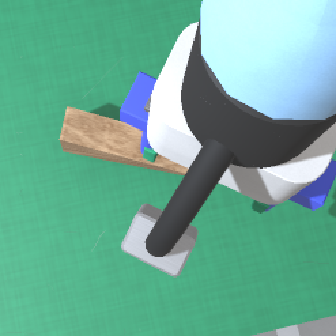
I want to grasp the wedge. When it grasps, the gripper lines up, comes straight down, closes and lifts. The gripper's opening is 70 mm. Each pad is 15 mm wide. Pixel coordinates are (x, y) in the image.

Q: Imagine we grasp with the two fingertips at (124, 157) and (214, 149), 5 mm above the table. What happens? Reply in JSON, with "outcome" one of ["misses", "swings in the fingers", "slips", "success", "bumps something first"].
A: {"outcome": "bumps something first"}
